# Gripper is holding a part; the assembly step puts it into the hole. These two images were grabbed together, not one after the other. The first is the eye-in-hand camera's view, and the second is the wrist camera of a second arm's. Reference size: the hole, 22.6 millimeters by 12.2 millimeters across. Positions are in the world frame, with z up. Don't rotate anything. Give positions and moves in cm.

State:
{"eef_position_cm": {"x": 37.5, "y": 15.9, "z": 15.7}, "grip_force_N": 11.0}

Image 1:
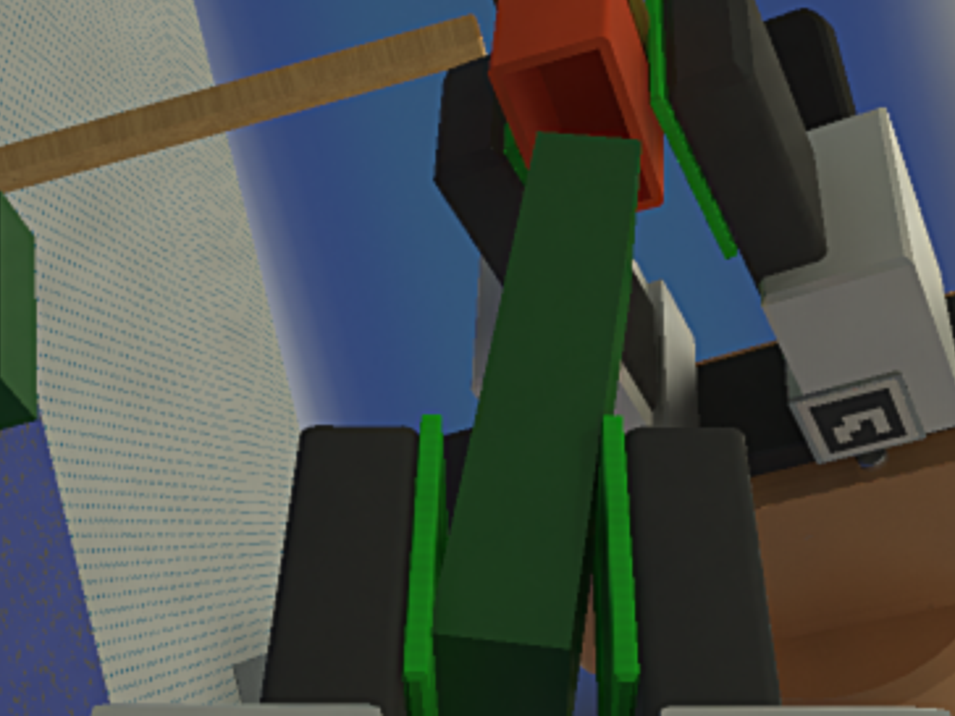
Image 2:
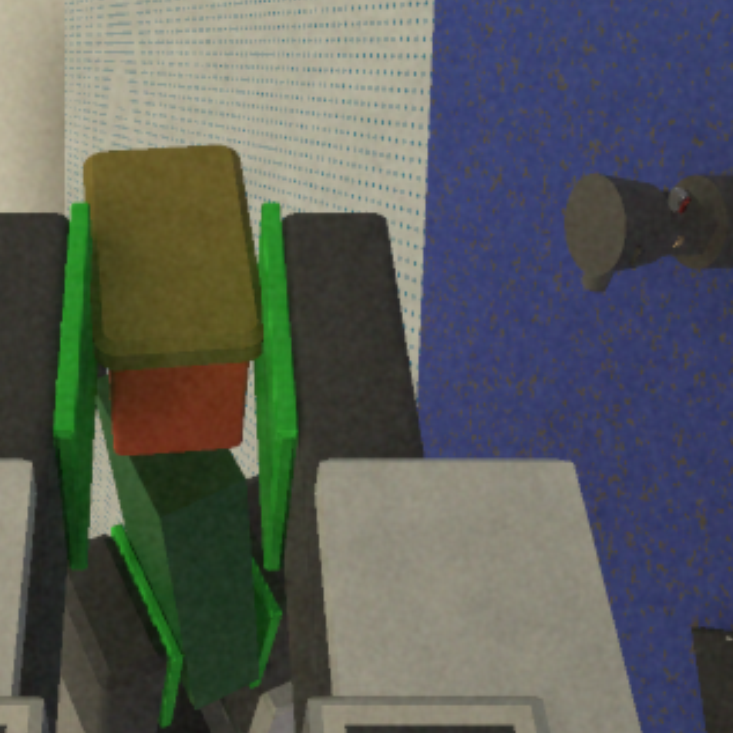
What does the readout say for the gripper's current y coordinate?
15.9
